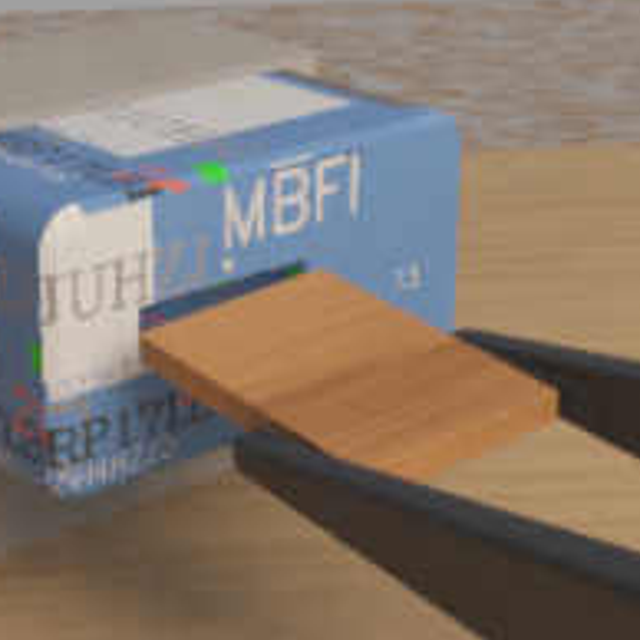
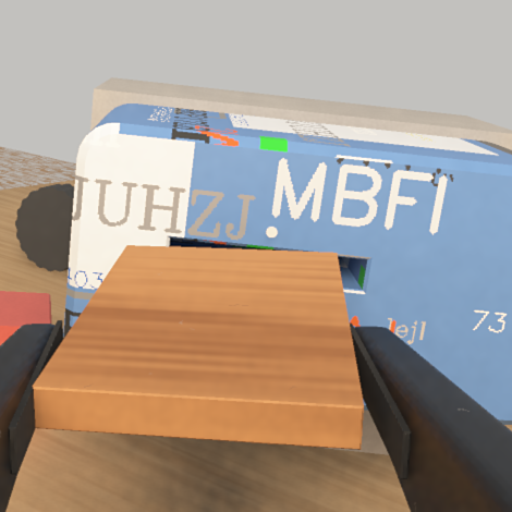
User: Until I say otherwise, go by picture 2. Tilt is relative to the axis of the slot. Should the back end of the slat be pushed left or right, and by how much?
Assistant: Right, 7°

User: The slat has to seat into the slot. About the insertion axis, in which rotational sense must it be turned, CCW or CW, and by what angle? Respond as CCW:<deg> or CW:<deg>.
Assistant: CW:6

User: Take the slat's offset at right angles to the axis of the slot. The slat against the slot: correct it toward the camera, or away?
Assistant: away

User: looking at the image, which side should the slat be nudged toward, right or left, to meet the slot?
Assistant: right
